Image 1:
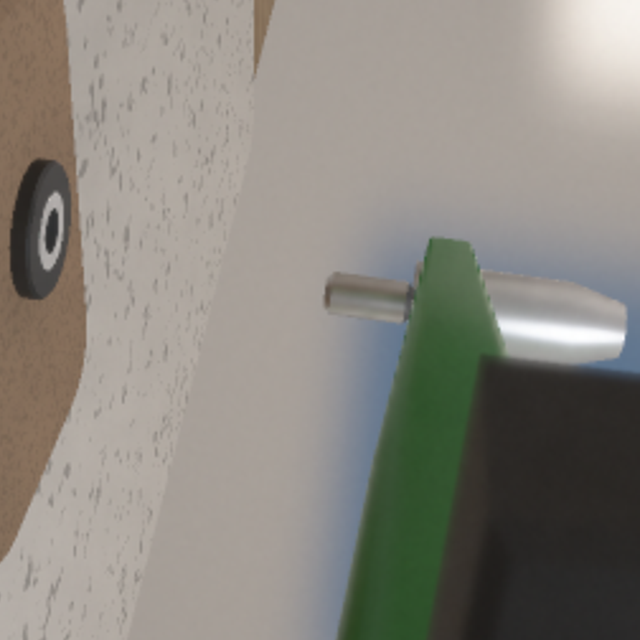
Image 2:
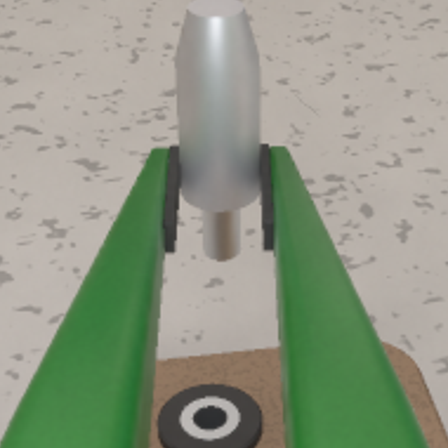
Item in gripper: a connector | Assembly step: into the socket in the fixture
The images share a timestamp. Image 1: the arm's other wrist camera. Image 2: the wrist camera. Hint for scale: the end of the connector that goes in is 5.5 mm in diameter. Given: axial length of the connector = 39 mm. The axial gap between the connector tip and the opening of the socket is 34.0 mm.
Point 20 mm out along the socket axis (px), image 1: [216, 253]
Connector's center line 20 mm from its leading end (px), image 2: [219, 134]
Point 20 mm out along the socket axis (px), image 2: [206, 322]
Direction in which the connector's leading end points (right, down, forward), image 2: [-0.02, 0.84, 0.54]
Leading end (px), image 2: [222, 253]
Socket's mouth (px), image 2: [210, 418]
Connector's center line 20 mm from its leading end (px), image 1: [480, 312]
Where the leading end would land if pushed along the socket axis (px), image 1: [49, 255]
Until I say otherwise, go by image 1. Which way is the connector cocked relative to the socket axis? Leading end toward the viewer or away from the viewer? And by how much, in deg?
0°
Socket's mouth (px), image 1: [51, 231]
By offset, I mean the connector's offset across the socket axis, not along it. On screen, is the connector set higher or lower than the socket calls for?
lower
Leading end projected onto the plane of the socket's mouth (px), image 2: [226, 423]
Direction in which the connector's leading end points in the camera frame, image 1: [-0.98, -0.13, -0.13]
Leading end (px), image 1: [325, 292]
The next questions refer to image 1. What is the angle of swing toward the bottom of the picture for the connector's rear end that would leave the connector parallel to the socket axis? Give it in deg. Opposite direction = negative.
0
